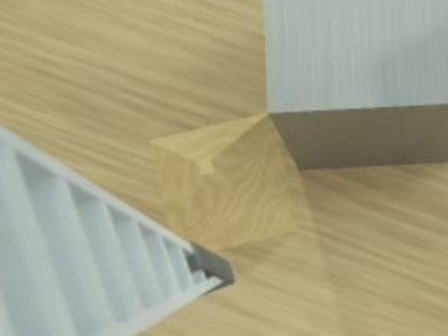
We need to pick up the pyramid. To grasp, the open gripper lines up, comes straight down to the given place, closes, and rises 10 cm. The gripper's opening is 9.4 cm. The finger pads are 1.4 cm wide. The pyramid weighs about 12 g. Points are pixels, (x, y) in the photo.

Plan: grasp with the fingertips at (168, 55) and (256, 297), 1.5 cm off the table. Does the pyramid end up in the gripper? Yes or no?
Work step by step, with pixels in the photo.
Way in: clear.
The fingers overlap it by 0.8 cm from their tips.
They meet a corner or a slope.
That's too steep for friction to hold.
Answer: No
